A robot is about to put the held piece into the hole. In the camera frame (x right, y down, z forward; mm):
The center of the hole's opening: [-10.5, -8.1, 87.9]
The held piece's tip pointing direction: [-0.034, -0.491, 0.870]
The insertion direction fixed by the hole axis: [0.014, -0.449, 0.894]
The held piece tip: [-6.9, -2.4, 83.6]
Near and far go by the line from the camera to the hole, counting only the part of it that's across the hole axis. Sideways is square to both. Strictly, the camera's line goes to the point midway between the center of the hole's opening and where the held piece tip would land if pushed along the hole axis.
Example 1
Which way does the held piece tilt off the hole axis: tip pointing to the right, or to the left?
left
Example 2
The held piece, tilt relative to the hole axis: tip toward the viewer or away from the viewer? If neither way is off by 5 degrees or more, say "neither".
neither
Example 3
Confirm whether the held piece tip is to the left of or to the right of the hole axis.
right
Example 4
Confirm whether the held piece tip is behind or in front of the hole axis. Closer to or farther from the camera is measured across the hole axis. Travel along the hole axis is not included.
behind
